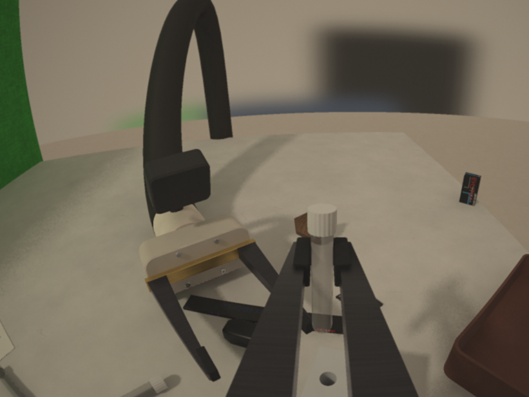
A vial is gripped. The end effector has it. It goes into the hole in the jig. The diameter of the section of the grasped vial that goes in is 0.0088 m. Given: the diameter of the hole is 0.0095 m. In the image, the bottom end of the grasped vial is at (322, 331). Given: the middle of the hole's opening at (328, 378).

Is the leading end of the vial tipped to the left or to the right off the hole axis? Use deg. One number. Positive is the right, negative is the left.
-0.2

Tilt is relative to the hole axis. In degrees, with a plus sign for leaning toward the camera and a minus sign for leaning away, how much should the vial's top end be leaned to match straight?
+7.8°

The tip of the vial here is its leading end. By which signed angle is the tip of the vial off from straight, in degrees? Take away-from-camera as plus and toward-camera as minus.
-7.8°
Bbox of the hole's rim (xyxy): [319, 371, 336, 385]
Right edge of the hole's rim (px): (336, 378)
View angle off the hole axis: 31.8°
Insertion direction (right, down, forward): [0.00, 0.87, 0.49]
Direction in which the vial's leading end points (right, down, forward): [0.00, 0.93, 0.37]
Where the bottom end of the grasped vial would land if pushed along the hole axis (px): (322, 379)
